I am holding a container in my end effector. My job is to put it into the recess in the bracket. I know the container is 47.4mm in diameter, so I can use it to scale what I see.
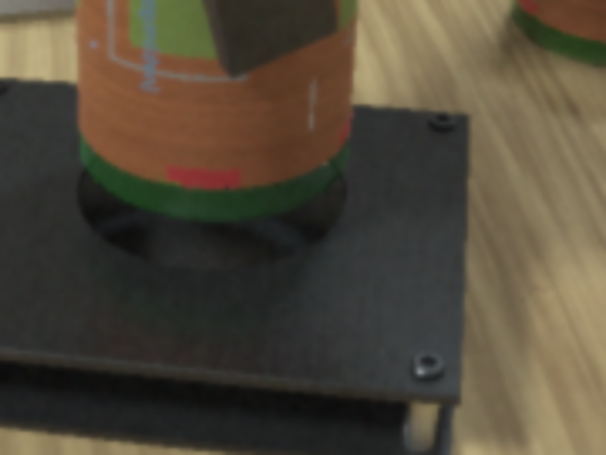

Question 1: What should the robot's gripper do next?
It's lined up and straight, so push it straight in.
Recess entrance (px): [211, 187]
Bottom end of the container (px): [214, 154]
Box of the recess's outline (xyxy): [77, 116, 346, 269]
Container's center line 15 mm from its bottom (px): [215, 80]
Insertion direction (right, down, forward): [0.03, 0.79, 0.62]
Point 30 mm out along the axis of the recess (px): [211, 41]
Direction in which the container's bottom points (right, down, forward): [0.01, 0.81, 0.59]
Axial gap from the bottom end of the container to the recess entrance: 0.0071 m
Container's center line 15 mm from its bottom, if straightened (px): [213, 81]
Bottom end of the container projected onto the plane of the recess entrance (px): [214, 187]
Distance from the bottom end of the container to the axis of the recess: 0.0005 m
